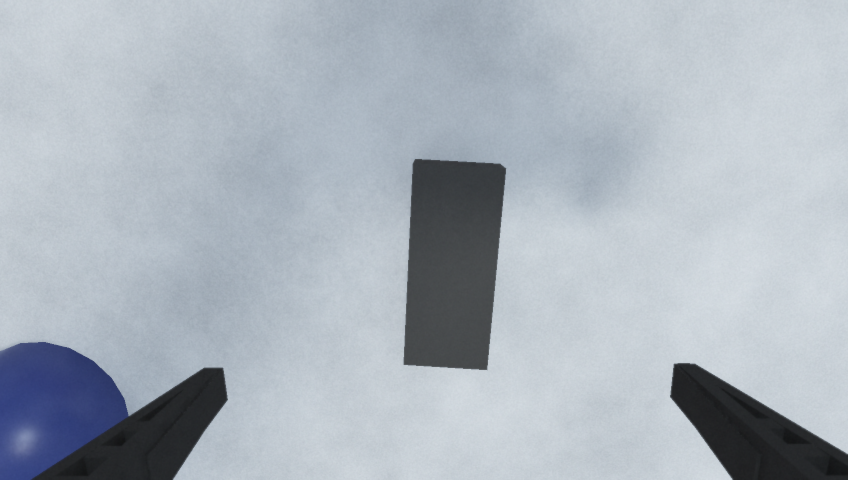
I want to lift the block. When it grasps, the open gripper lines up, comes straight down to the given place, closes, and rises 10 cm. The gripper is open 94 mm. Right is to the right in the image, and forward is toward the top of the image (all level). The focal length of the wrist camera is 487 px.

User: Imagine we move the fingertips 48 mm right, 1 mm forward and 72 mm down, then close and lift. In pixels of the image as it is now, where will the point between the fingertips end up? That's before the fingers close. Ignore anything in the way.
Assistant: (578, 272)

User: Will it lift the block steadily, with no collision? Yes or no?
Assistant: No
